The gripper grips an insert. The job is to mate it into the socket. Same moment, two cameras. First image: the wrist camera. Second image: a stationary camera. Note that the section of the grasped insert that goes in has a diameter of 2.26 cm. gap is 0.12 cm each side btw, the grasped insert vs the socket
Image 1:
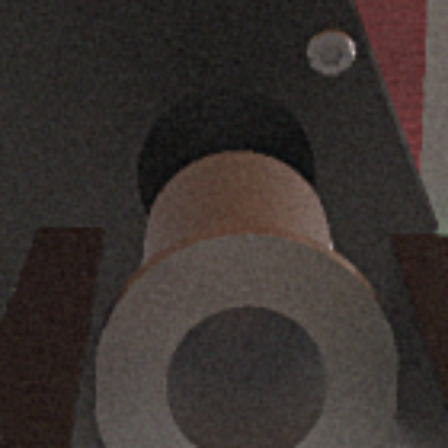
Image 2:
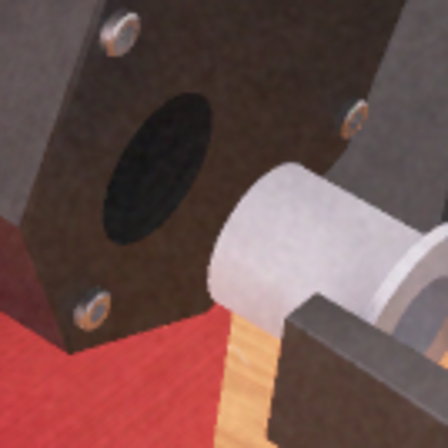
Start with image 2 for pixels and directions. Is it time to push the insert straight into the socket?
Yes. It's lined up and straight, so push it straight in.
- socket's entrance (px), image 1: (226, 174)
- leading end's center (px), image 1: (237, 241)
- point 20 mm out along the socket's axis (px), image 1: (231, 249)
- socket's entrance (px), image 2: (158, 169)
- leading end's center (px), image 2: (258, 234)
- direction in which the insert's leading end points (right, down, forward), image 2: [-0.73, -0.48, 0.49]
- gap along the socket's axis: 18.9 mm
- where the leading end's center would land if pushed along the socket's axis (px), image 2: (154, 173)
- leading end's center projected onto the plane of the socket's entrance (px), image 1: (232, 172)
